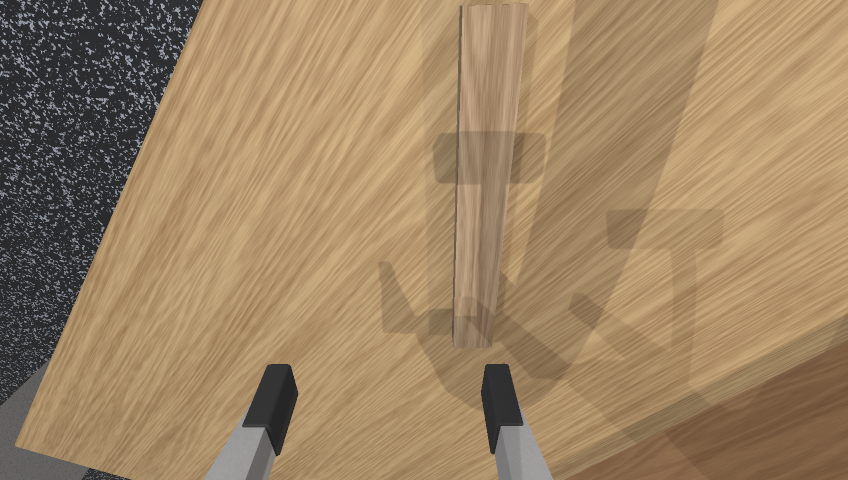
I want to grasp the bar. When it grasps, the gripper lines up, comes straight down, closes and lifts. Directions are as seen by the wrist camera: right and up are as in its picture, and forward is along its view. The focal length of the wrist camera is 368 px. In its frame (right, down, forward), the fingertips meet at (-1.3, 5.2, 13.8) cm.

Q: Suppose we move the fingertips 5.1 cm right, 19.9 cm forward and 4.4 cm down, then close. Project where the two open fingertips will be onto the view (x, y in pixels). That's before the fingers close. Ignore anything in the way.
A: (427, 345) and (503, 345)

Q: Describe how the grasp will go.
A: It's held firmly, and lifts cleanly.

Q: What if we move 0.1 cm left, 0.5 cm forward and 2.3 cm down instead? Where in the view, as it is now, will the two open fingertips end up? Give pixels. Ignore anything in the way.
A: (296, 435) and (477, 434)

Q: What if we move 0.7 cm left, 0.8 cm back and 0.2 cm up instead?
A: (266, 383) and (466, 382)

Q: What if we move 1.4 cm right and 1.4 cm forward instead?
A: (341, 366) and (510, 365)

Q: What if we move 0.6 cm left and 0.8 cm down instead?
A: (280, 400) and (467, 400)
